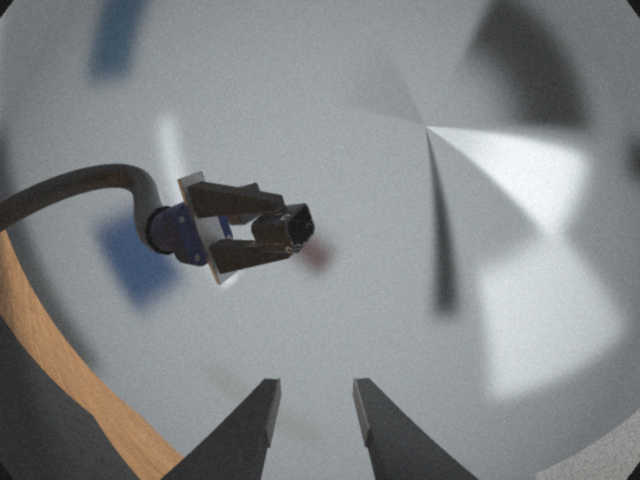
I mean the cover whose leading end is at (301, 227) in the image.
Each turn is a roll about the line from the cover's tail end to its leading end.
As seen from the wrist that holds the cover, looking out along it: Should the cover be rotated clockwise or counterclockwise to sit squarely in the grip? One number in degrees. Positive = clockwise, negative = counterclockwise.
-7.9
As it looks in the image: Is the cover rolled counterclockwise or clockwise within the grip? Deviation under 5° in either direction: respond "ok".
Counterclockwise
